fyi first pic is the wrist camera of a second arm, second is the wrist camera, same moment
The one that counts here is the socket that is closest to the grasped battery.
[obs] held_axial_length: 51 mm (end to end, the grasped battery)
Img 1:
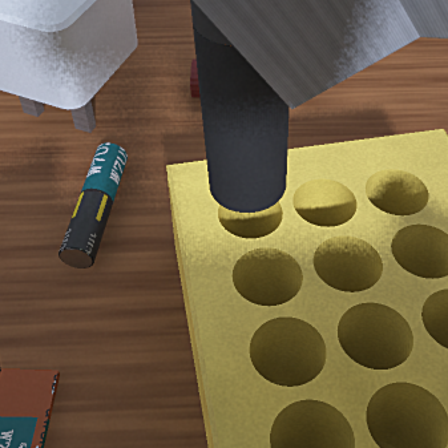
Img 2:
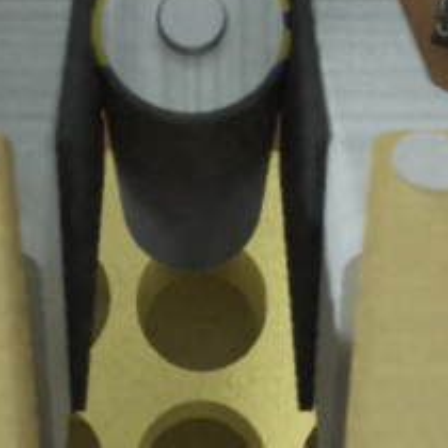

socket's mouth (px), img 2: (202, 300)
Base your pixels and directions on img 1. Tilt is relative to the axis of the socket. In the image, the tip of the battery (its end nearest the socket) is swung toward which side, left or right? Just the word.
right
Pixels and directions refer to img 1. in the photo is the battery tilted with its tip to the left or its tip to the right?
right
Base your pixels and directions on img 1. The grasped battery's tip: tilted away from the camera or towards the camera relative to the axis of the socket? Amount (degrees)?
1 degree away
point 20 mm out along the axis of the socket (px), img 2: (203, 274)
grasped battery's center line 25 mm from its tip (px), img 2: (192, 127)
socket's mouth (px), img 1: (267, 275)
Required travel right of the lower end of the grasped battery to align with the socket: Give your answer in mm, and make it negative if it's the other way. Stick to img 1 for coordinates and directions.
+4.9
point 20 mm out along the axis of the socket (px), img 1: (271, 219)
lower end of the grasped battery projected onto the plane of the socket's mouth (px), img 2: (191, 254)
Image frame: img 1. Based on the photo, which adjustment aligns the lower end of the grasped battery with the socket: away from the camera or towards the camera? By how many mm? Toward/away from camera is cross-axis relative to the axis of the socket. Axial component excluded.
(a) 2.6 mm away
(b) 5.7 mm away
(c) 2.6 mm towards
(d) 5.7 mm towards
a
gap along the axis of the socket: 32.7 mm
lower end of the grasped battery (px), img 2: (192, 199)
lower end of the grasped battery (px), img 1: (247, 184)
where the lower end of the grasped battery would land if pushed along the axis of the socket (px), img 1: (245, 284)
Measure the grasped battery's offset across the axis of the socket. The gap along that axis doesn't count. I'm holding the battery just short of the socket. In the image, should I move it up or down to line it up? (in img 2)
down
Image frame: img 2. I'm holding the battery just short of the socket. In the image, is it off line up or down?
up
